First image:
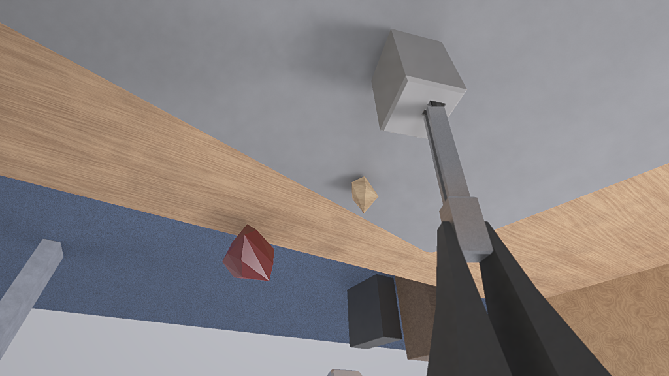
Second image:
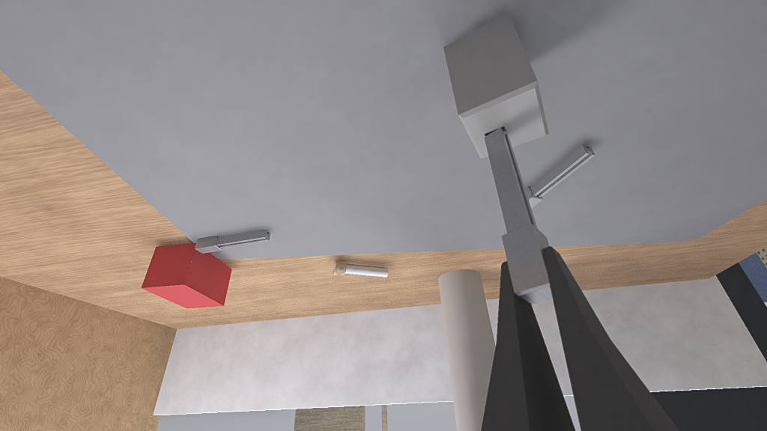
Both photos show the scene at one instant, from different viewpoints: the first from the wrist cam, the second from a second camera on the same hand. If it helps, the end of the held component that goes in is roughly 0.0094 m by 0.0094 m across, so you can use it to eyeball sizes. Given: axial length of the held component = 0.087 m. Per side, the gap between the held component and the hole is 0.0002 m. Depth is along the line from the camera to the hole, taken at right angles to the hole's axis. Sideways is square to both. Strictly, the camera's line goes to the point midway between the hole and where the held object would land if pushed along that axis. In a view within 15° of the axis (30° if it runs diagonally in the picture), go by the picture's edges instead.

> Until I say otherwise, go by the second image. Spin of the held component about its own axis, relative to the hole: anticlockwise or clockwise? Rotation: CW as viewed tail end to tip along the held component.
Anticlockwise

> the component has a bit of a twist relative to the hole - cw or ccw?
ccw

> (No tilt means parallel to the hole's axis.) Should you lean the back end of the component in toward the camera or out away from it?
away

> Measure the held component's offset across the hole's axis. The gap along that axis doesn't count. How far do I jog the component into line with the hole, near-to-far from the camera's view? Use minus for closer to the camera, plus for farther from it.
+1 mm
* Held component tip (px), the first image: [433, 112]
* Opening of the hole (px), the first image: [433, 109]
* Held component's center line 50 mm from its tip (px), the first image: [452, 184]
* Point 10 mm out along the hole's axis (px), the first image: [437, 120]
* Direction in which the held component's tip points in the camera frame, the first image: [0.01, -0.84, 0.54]
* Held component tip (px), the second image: [496, 137]
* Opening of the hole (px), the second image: [496, 136]
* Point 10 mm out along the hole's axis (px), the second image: [500, 150]
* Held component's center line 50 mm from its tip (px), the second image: [517, 214]
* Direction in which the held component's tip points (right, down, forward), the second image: [0.02, -0.80, 0.59]
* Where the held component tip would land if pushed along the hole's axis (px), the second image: [496, 135]
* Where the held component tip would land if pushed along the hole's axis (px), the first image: [432, 110]
